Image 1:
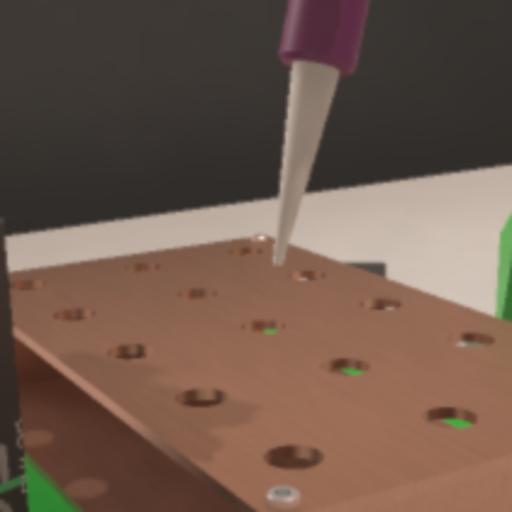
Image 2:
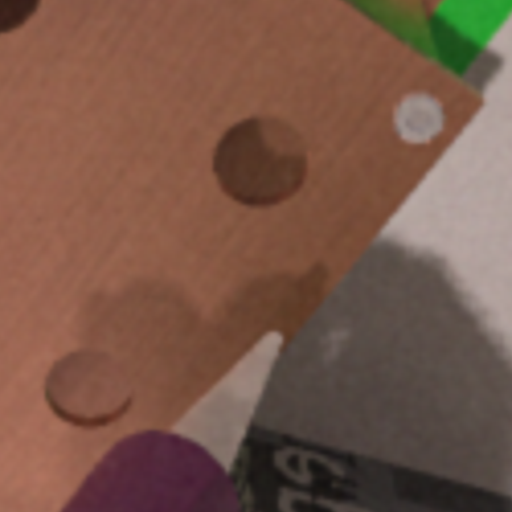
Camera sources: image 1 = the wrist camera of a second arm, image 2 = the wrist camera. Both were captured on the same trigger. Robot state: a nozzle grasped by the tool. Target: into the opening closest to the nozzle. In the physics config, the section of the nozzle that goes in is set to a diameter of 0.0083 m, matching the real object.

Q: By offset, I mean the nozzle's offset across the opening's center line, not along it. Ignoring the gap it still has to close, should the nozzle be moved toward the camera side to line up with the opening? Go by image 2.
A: Yes
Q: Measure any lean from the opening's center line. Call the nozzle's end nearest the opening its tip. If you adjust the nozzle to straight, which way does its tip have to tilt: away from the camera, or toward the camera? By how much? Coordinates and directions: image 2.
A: Toward the camera, 7 degrees
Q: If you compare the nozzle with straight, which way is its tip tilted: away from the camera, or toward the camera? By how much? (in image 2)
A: Away from the camera, 7 degrees
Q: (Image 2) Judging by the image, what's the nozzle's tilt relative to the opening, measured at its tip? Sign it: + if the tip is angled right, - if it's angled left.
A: 18°
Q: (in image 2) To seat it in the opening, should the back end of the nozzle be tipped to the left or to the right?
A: right
